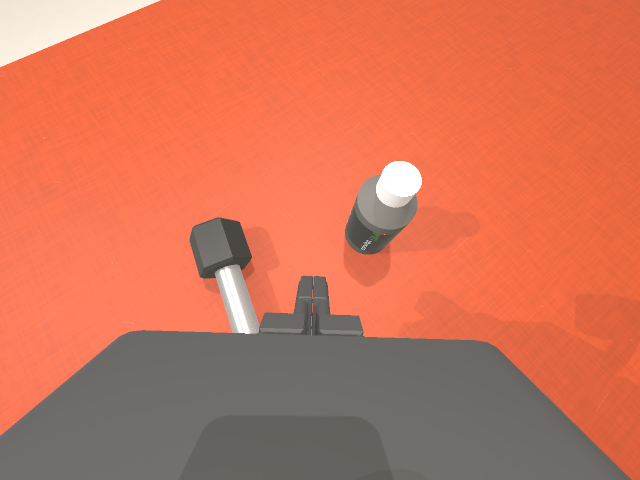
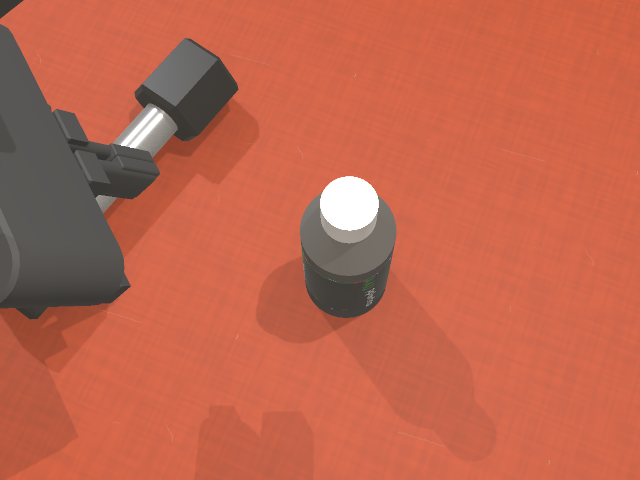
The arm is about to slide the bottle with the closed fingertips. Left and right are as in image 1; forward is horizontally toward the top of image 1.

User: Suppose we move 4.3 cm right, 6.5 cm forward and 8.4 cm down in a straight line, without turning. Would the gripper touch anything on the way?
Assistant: Yes
